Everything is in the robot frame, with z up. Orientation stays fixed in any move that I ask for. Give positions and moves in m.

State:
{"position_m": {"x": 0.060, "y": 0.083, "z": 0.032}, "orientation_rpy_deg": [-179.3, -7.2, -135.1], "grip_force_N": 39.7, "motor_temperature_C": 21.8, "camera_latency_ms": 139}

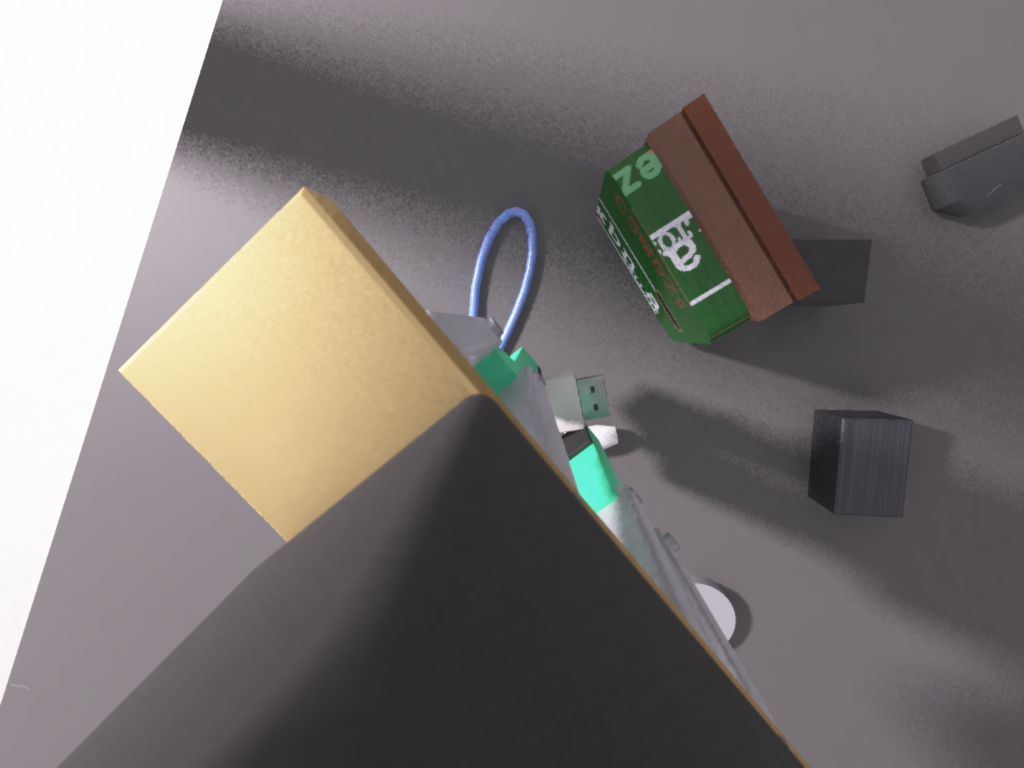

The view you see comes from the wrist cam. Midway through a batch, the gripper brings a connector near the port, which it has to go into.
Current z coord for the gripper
0.032 m
